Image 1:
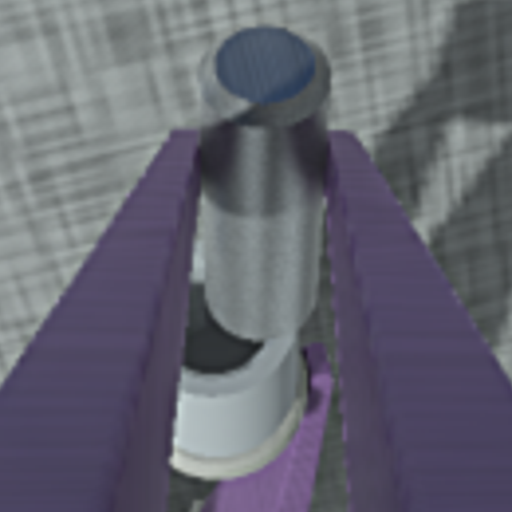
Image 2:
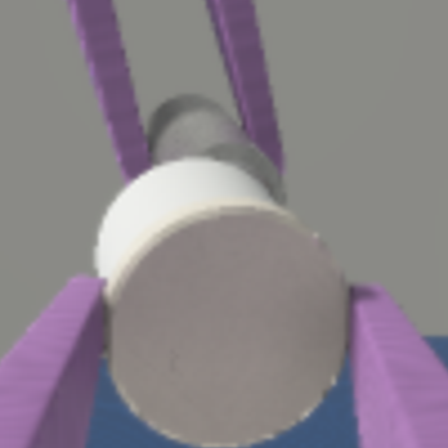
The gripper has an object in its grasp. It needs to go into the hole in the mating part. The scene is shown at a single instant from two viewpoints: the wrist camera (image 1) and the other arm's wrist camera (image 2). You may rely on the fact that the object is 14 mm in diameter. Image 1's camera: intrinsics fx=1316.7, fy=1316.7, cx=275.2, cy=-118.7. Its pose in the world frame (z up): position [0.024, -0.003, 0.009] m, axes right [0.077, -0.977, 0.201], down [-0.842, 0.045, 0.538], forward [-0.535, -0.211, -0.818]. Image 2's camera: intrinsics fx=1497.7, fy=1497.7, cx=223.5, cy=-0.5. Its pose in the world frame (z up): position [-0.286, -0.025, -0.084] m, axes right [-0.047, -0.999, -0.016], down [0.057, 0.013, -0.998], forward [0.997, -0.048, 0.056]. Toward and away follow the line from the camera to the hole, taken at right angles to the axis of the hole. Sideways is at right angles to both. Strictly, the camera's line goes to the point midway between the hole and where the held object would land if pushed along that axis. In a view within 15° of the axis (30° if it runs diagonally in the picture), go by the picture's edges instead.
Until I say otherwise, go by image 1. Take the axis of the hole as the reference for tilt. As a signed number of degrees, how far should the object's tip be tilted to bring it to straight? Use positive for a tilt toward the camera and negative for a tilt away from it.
-4.4°
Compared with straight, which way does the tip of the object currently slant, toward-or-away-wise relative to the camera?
Toward the camera
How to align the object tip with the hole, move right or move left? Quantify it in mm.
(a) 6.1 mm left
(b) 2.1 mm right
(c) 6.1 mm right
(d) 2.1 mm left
a
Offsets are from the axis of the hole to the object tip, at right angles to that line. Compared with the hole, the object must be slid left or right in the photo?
Left
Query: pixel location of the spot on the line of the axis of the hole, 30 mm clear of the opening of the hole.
(203, 193)
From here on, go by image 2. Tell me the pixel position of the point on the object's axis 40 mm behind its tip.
(191, 144)
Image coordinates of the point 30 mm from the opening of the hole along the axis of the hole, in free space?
(157, 180)
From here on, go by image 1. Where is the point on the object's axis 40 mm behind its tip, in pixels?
(264, 88)
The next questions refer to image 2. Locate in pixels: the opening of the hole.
(192, 252)
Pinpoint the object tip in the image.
(230, 204)
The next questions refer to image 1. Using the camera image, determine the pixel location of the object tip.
(261, 296)
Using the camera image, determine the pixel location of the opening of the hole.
(214, 314)
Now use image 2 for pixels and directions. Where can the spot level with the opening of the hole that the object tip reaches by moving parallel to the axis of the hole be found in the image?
(244, 225)
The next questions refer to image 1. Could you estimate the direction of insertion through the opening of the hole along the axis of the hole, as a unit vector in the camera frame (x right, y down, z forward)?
[0.01, 0.70, 0.72]
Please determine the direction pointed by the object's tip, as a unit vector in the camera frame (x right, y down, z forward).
[-0.02, 0.75, 0.66]
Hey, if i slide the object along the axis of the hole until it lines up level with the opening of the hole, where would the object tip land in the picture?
(262, 326)
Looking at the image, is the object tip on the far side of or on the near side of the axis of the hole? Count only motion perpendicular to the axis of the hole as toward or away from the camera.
Near side
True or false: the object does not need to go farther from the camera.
False
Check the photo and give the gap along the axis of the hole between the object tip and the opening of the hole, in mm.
8.4 mm
